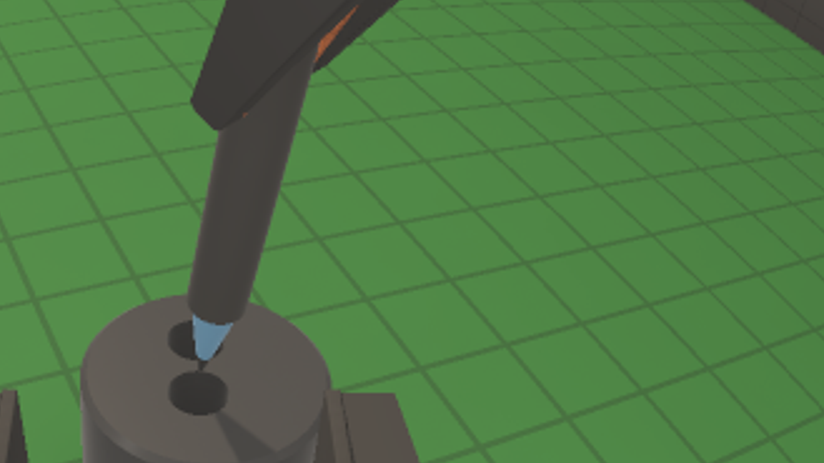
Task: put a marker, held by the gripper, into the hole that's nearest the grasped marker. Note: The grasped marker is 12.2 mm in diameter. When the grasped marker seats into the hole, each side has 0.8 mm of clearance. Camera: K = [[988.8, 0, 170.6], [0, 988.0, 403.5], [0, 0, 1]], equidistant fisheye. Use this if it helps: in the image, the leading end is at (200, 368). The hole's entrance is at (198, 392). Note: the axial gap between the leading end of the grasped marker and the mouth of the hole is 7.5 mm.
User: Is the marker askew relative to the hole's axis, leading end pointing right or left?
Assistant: left
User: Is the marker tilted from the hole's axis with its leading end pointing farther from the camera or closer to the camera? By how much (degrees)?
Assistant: 11.3° farther
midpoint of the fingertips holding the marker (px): (257, 88)
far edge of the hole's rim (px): (200, 371)
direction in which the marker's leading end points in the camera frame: [-0.11, 0.52, 0.85]
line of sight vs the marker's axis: 34.5°
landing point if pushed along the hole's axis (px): (198, 392)
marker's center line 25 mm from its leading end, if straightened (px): (208, 279)
